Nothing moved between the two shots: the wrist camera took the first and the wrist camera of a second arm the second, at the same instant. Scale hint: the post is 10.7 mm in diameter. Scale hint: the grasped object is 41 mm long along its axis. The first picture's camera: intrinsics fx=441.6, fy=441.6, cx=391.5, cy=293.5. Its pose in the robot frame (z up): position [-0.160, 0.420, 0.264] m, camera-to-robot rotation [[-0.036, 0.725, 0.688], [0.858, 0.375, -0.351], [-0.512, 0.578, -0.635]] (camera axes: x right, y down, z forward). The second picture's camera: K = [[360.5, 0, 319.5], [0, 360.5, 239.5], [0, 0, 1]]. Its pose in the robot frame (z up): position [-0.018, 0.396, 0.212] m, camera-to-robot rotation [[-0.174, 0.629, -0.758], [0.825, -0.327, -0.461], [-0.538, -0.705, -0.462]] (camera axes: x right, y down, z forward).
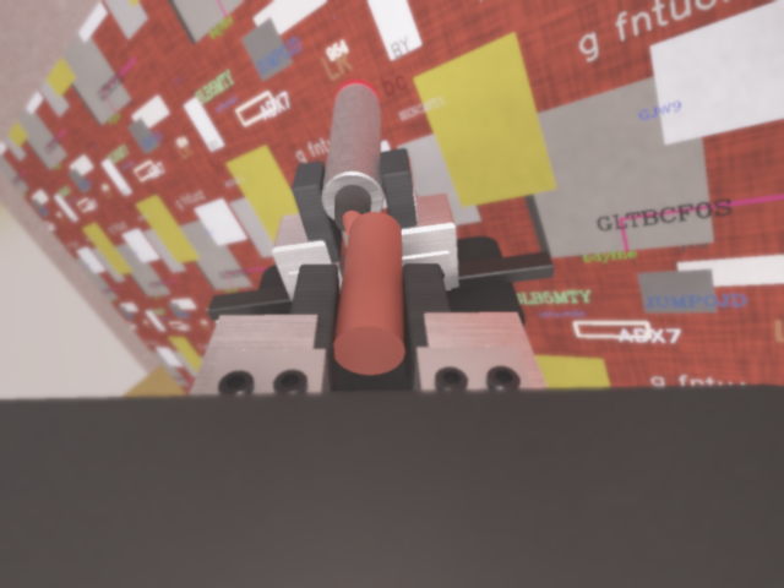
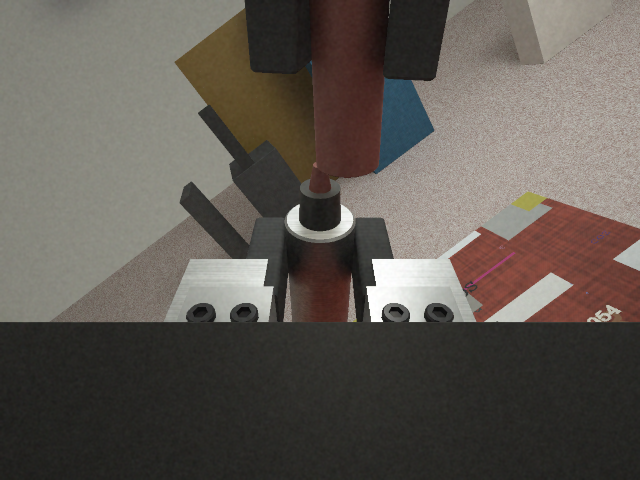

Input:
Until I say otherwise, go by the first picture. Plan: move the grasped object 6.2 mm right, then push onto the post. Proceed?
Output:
Not yet. That move goes the wrong way. Tilt the grasped object's rear end 3° right and 3° farther from the camera, pivoting on its leading end. Shift the grasped object 6.2 mm left. Then push it straight on.
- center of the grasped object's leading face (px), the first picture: [375, 234]
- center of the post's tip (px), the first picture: [351, 232]
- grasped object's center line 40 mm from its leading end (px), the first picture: [368, 347]
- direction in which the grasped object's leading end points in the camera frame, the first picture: [0.00, -0.65, 0.76]
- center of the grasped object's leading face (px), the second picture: [347, 164]
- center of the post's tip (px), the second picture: [320, 164]
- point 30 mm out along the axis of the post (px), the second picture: [320, 9]
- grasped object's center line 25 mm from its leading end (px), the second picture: [348, 36]
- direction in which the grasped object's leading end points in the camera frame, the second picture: [0.04, 0.80, 0.59]
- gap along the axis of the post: 0.8 mm
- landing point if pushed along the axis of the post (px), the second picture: [347, 167]
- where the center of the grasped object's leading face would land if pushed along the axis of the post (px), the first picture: [375, 232]
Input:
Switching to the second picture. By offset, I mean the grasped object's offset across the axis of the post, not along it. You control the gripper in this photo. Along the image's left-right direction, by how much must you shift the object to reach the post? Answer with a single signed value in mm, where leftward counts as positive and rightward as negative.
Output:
+6.1 mm
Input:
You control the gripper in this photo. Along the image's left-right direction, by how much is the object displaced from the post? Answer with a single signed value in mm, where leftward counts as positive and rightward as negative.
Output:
-6.1 mm
